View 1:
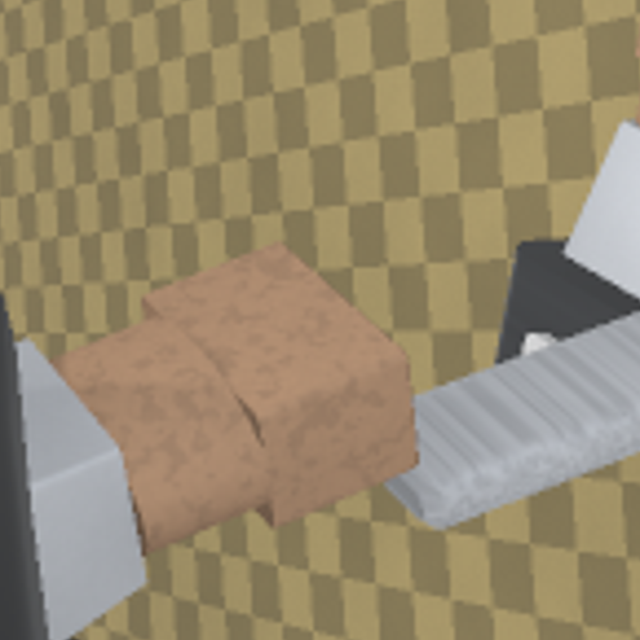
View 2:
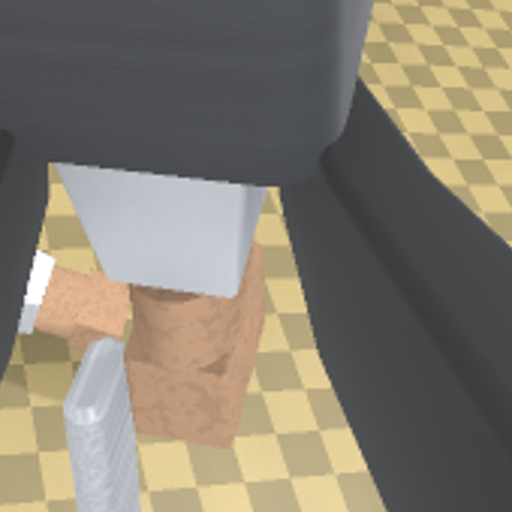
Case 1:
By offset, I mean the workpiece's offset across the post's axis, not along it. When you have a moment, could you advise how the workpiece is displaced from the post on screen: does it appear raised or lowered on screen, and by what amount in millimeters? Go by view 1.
Raised, 10.1 mm
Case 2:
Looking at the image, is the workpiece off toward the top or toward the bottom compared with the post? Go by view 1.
It's off toward the top of the image.
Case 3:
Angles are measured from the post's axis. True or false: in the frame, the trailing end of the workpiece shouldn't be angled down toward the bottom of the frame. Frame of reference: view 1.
True
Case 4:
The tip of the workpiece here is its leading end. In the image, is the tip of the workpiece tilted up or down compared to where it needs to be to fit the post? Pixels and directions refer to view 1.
up
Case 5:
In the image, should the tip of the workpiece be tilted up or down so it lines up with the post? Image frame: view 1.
down
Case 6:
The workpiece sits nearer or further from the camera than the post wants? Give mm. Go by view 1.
Nearer, 7.3 mm.
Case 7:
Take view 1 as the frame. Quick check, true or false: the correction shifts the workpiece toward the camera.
False
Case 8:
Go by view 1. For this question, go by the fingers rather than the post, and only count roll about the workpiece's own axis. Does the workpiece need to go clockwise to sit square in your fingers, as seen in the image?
No
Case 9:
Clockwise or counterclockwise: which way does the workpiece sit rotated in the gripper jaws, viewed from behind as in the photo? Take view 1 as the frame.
Clockwise
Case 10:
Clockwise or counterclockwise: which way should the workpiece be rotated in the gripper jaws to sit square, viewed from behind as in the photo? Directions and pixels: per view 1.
Counterclockwise
